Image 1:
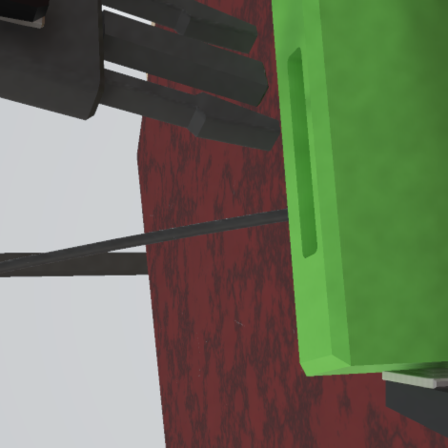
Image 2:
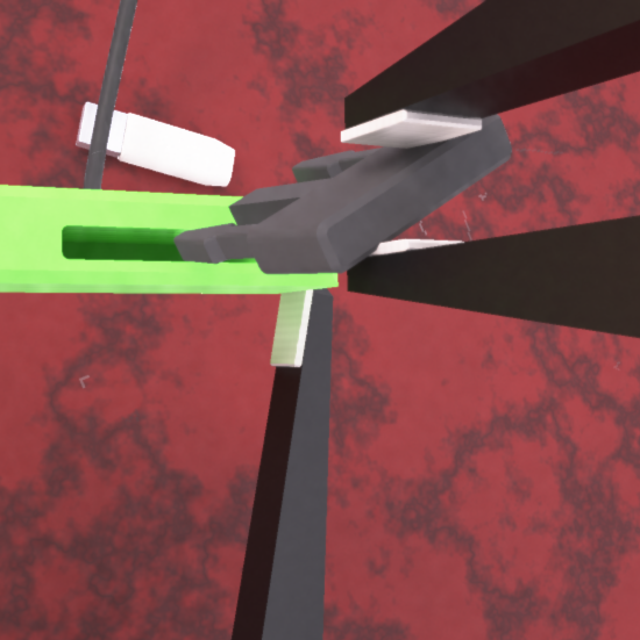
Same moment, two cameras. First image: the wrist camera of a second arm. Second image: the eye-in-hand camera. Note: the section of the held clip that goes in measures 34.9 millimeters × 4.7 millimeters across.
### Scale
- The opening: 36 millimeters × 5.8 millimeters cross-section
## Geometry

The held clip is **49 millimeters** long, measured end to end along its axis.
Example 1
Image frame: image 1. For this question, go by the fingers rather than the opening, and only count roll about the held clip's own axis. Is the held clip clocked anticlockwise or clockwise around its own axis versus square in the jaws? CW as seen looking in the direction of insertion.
anticlockwise
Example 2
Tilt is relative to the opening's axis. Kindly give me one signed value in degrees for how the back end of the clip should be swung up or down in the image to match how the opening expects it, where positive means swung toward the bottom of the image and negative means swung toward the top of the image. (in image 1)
+10.1°
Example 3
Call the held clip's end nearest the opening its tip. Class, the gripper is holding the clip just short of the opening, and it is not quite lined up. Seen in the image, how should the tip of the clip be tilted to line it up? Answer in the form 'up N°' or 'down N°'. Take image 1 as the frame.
up 10.1°
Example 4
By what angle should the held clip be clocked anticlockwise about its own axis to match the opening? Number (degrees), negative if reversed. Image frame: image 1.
-29.9
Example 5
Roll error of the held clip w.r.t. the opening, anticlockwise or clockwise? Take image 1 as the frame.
anticlockwise
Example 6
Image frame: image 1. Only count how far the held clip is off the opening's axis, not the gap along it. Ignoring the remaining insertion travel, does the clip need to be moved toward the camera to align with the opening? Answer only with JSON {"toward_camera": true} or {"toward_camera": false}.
{"toward_camera": true}
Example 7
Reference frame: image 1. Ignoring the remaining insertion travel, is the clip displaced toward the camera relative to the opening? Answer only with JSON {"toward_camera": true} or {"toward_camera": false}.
{"toward_camera": false}
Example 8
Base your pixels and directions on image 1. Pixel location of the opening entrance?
(301, 151)
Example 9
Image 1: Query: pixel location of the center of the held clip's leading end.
(262, 85)
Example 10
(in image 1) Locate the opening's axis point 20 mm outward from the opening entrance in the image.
(186, 142)
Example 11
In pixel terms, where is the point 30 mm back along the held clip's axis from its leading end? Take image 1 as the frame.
(90, 30)
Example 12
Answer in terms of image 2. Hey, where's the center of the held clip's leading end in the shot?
(246, 209)
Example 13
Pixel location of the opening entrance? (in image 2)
(165, 244)
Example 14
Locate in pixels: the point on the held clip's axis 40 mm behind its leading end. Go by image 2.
(386, 193)
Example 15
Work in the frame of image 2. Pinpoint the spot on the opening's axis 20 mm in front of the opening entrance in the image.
(202, 233)
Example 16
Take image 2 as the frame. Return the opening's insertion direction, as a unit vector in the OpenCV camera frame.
[-0.44, 0.00, 0.90]
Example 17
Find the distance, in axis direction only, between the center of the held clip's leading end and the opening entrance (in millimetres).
3.5 mm
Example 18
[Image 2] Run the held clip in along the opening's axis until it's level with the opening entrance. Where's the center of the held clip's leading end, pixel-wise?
(239, 211)
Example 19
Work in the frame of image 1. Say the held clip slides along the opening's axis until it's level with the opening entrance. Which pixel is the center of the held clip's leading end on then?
(280, 87)
